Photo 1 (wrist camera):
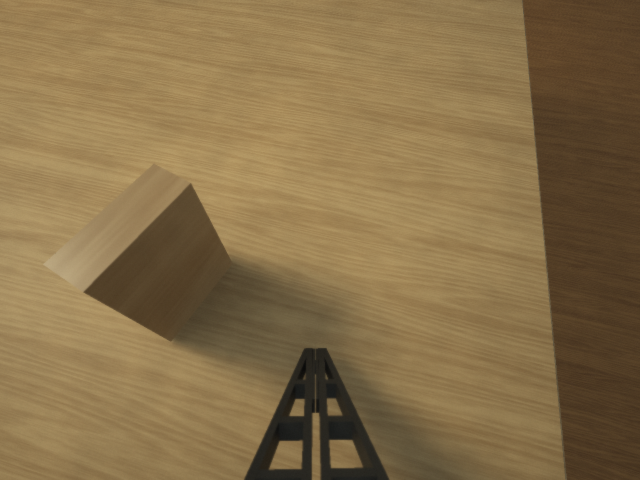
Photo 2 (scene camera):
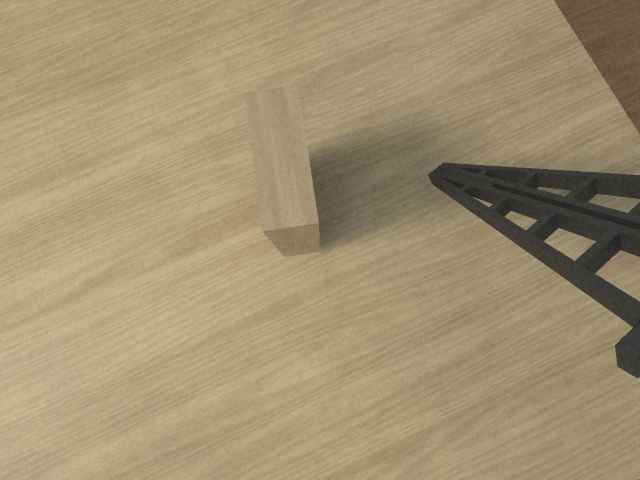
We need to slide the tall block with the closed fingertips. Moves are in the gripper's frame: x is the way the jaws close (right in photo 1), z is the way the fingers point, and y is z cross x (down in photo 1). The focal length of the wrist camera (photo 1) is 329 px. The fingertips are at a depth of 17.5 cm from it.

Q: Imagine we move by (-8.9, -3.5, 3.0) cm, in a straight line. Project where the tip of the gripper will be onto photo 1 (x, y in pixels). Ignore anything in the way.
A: (164, 275)

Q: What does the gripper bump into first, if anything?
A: The tall block
